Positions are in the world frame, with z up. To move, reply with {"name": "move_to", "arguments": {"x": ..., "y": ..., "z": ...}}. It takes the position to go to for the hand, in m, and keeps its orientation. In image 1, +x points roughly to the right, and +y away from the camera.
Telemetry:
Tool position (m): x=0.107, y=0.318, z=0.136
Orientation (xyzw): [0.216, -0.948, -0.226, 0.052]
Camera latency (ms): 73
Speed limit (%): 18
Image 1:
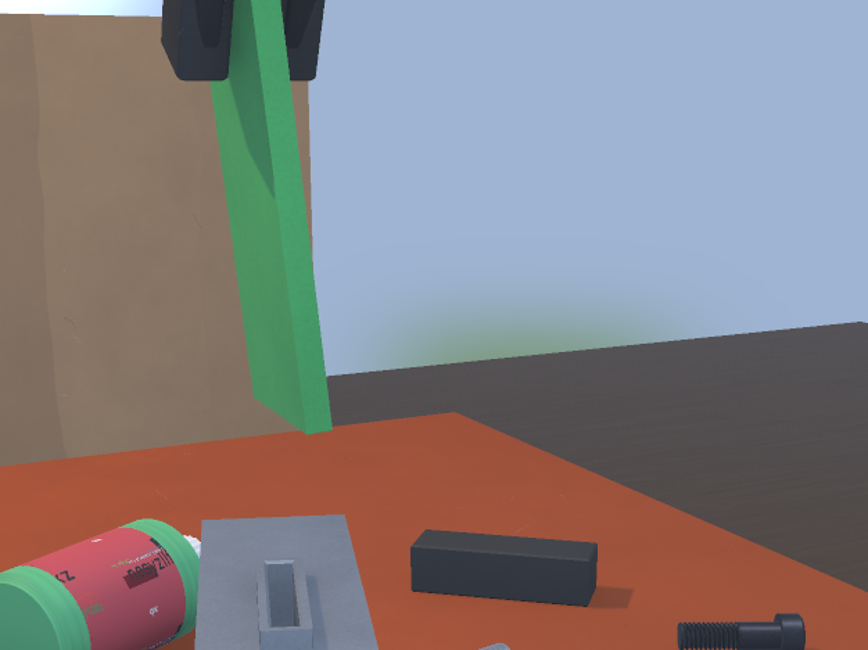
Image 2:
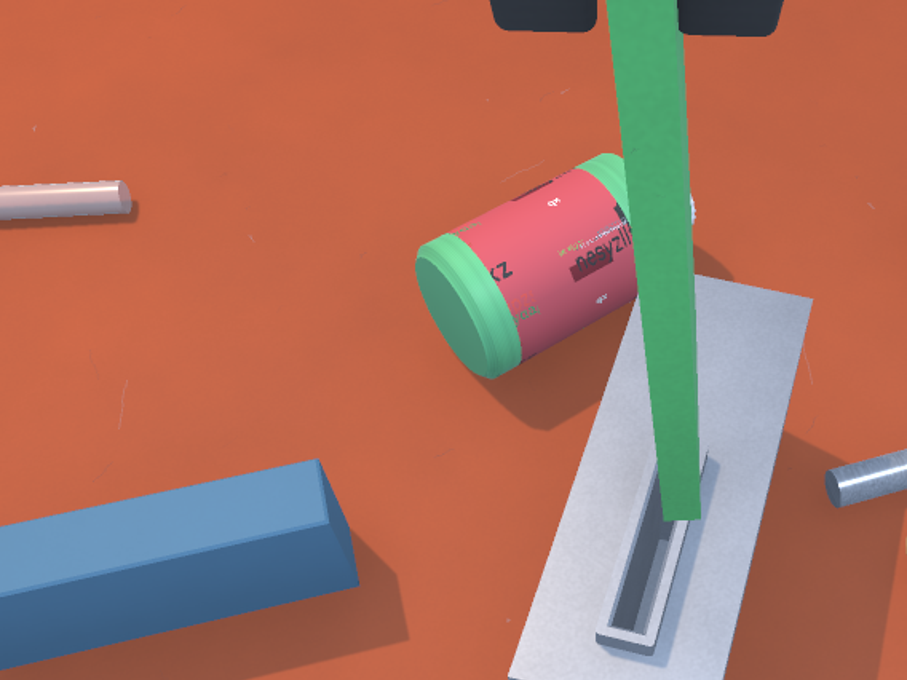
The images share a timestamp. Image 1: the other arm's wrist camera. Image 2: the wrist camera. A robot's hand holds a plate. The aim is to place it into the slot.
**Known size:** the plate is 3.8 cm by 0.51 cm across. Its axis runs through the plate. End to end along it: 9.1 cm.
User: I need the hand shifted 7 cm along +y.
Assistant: {"name": "move_to", "arguments": {"x": 0.107, "y": 0.388, "z": 0.136}}
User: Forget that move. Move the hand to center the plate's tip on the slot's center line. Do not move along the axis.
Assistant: {"name": "move_to", "arguments": {"x": 0.104, "y": 0.318, "z": 0.136}}
